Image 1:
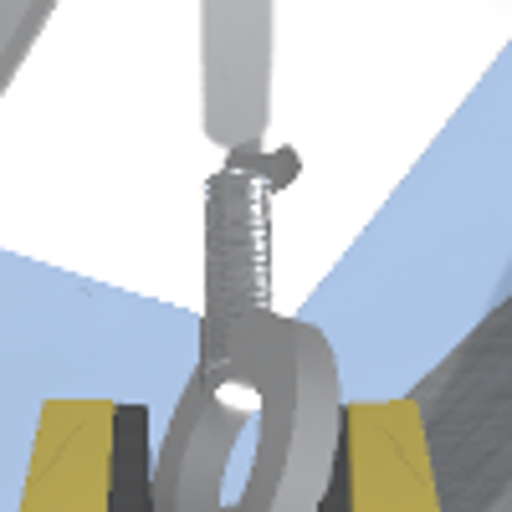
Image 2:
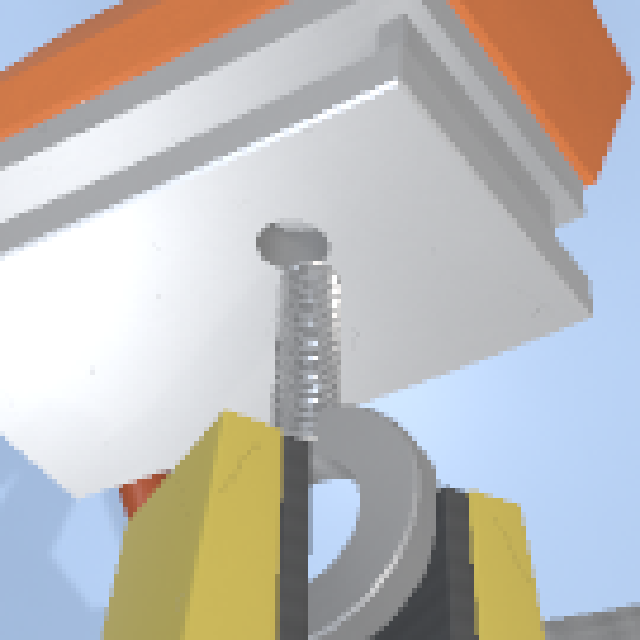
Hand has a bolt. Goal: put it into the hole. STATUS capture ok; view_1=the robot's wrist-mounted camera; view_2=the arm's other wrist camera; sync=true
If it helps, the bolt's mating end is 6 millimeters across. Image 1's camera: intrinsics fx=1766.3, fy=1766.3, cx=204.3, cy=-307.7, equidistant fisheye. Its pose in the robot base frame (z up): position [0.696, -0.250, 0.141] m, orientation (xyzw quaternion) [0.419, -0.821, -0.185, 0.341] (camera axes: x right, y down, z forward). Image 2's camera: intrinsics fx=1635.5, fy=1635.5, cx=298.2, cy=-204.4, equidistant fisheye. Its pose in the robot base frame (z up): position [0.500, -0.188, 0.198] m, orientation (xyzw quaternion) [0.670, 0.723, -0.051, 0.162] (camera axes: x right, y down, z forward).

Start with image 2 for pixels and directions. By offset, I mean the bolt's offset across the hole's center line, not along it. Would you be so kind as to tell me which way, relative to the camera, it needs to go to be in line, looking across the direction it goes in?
Toward the camera

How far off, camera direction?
1.4 mm too far from the camera.

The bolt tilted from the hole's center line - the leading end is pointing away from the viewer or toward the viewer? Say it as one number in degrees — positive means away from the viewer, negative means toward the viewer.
+0.5

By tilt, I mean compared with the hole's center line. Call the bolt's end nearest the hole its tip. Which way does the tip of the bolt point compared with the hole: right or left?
Left
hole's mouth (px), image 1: (261, 167)
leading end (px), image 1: (236, 189)
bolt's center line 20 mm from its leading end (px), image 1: (237, 374)
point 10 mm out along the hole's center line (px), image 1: (269, 250)
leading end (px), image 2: (310, 282)
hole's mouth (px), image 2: (292, 245)
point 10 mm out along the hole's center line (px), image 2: (283, 324)
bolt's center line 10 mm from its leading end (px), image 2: (308, 363)
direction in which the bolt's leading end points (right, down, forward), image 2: [0.02, -0.49, 0.87]
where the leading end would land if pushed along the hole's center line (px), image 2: (312, 258)
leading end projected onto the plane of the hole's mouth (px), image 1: (234, 164)

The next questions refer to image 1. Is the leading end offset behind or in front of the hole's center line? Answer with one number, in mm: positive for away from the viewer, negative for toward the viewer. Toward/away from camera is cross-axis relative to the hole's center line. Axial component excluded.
-0.6
